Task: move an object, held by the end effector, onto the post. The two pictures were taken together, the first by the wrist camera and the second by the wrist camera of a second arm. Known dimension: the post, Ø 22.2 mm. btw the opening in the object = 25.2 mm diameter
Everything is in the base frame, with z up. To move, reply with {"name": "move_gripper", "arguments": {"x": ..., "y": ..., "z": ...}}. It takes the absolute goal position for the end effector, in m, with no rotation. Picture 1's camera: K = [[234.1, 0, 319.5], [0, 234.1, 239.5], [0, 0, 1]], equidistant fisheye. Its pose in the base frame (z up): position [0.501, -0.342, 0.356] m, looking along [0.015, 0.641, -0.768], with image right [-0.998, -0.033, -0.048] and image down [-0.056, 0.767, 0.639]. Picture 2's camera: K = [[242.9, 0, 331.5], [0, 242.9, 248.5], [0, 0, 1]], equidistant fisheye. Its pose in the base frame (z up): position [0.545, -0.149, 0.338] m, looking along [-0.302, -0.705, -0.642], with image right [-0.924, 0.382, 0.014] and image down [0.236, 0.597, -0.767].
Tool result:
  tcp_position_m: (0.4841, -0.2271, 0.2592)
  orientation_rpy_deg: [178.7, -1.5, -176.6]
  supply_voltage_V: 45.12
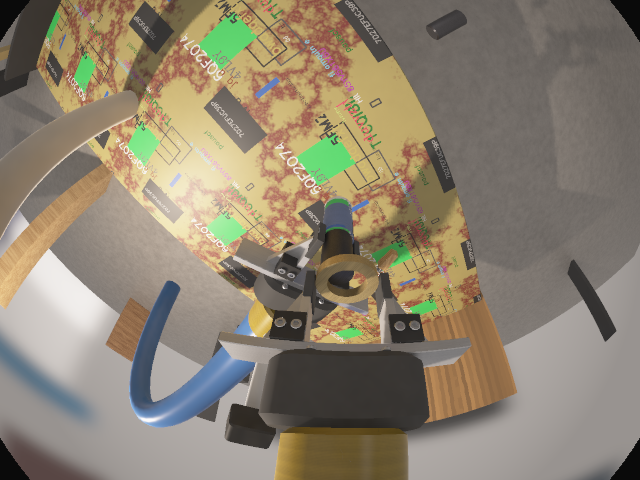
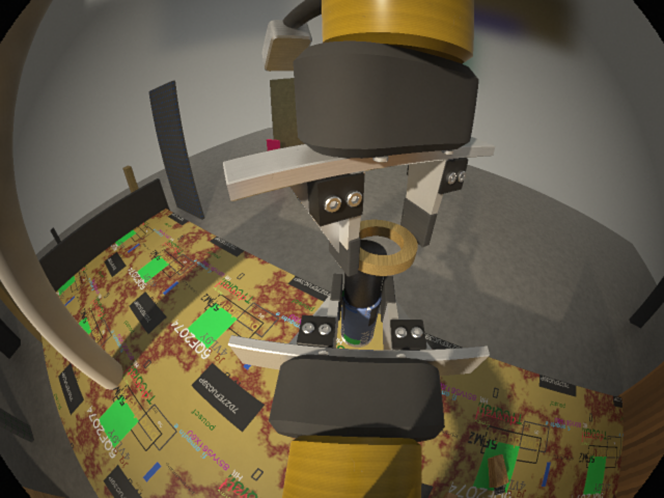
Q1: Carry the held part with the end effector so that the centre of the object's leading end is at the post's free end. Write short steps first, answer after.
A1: Now at (0.4841, -0.2271, 0.2592)
Move by (0.0068, -0.0014, -0.0008)
x: 0.4841 + 0.0068 = 0.4909
y: -0.2271 - 0.0014 = -0.2285
z: 0.2592 - 0.0008 = 0.2584
So: {"name": "move_gripper", "arguments": {"x": 0.4909, "y": -0.2285, "z": 0.2584}}
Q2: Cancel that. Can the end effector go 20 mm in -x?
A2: {"name": "move_gripper", "arguments": {"x": 0.4641, "y": -0.2271, "z": 0.2592}}
